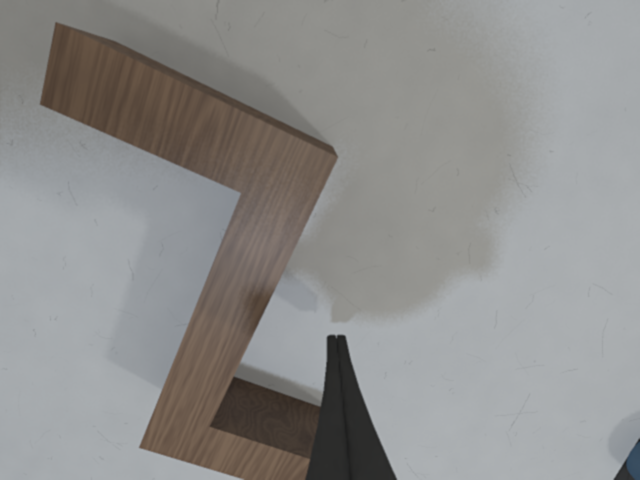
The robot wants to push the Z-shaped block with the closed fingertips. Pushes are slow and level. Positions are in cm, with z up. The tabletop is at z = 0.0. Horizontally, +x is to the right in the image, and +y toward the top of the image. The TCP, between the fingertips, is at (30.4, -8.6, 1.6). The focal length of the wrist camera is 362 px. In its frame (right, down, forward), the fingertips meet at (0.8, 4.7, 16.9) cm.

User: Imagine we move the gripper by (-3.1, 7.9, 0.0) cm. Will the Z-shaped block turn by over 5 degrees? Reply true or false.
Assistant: true

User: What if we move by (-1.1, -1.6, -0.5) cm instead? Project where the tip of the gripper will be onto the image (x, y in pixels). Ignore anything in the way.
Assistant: (312, 362)

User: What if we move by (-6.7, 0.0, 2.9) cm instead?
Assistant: (169, 389)
